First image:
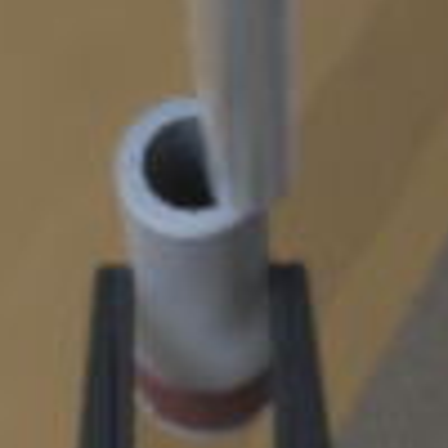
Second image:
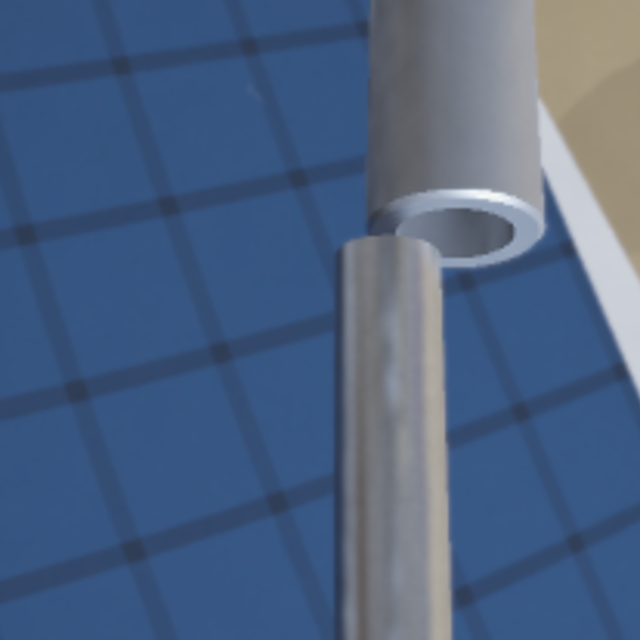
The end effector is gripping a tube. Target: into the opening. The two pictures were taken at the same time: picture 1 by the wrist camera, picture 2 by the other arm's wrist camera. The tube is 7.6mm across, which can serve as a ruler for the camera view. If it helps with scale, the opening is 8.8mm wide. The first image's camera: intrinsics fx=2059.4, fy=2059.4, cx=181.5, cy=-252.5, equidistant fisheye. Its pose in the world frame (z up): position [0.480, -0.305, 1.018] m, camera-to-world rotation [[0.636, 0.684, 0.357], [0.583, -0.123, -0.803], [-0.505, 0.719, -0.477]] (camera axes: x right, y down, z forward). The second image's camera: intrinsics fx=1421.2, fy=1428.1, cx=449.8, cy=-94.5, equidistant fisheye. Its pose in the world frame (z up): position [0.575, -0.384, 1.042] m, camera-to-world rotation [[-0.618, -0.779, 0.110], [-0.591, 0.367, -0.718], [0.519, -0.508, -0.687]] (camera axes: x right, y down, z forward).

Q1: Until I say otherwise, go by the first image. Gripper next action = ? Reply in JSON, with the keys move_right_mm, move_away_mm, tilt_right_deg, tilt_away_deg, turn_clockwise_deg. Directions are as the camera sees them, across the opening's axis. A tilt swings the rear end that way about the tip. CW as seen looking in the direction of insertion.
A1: {"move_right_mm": -4.9, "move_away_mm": 2.0, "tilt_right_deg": 1, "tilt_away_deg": 0, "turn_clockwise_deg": 0}
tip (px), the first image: [250, 171]
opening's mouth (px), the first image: [192, 163]
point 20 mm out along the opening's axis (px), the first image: [185, 71]
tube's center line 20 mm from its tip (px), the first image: [245, 78]
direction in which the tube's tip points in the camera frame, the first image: [0.05, 0.54, 0.84]
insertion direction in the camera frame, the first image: [0.03, 0.54, 0.84]
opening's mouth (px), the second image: [455, 234]
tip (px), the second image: [387, 257]
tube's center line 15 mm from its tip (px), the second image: [389, 459]
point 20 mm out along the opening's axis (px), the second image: [460, 498]
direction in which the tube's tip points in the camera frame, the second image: [-0.03, -0.79, 0.62]
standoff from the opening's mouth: 3 mm
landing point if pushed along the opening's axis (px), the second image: [387, 223]
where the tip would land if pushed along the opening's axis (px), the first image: [250, 182]
